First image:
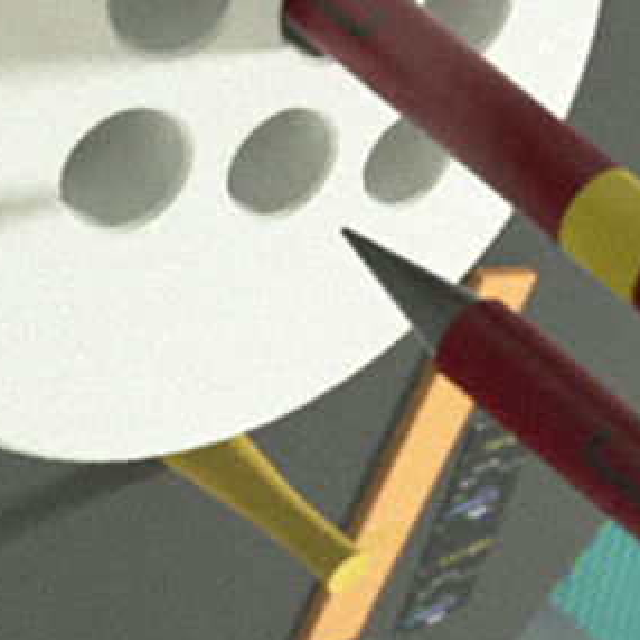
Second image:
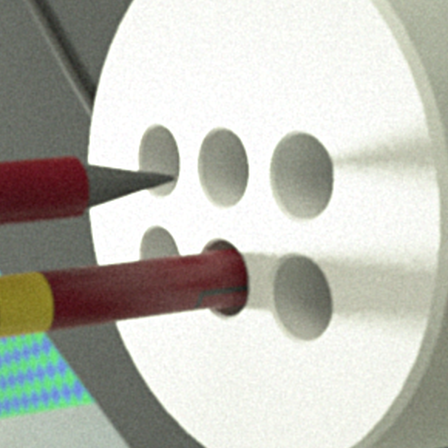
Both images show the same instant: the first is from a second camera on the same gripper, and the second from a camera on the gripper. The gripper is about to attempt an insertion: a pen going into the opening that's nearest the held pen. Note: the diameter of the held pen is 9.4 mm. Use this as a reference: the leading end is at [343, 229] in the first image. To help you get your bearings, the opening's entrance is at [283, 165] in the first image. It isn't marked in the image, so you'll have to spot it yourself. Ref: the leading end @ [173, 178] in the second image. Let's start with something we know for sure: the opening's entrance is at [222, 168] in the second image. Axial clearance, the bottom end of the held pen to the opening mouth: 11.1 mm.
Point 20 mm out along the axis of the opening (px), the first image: [427, 286]
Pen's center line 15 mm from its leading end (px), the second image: [87, 186]
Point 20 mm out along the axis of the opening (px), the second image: [112, 178]
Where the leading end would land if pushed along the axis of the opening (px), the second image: [233, 172]
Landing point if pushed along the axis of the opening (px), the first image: [263, 162]
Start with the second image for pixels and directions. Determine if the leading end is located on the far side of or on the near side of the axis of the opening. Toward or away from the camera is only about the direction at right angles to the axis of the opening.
Near side
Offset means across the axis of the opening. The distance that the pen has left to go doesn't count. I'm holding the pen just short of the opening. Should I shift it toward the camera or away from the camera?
I should shift it away from the camera.
